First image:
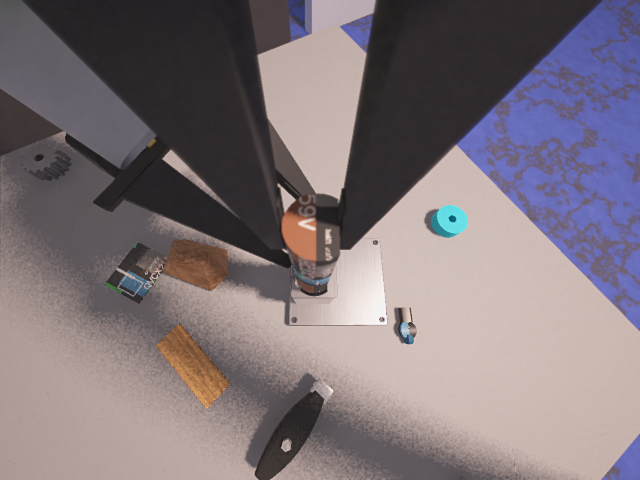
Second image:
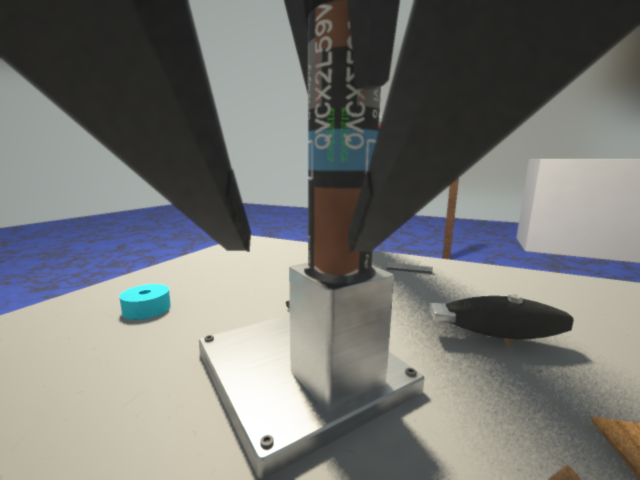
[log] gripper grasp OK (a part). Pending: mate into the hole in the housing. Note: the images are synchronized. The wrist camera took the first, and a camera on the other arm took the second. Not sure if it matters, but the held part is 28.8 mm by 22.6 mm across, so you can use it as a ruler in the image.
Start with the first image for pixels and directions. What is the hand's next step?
It's lined up and straight, so guide it straight in.
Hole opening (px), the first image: (314, 275)
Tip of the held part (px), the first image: (314, 274)
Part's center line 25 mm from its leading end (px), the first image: (315, 266)
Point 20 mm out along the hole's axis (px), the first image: (314, 269)
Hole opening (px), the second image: (339, 270)
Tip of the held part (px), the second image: (339, 264)
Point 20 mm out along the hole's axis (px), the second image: (340, 227)
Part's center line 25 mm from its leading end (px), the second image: (341, 209)
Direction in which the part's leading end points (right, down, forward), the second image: [0.00, 0.97, 0.23]
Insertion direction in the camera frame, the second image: [0.00, 0.97, 0.23]
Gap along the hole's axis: 2.9 mm
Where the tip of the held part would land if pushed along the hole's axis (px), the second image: (339, 270)
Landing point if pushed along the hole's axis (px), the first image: (314, 274)
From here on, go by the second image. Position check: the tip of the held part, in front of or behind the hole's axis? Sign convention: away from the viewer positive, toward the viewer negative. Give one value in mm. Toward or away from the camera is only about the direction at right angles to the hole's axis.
-0.2
